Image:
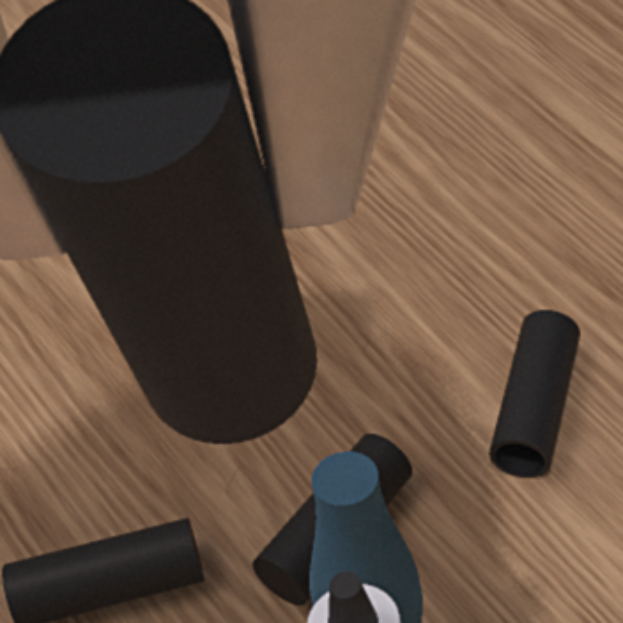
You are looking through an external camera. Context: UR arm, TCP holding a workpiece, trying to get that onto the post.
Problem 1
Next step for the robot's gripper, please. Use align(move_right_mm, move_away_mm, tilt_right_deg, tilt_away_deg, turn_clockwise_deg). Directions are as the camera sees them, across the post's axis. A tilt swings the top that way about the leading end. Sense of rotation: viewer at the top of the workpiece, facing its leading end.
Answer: align(7.0, -2.4, 3, 14, 0)
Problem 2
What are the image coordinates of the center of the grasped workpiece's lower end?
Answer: [230, 364]
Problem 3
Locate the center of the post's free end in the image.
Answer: [345, 584]
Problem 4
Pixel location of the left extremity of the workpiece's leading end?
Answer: [143, 386]
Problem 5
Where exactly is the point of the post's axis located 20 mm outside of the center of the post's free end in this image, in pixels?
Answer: [325, 491]
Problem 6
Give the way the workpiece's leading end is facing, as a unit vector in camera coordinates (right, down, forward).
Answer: [0.00, 0.41, 0.91]
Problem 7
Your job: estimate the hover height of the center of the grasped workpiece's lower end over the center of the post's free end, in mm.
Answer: 42.4 mm
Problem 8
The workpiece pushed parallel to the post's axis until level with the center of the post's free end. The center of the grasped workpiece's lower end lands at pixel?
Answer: [286, 583]
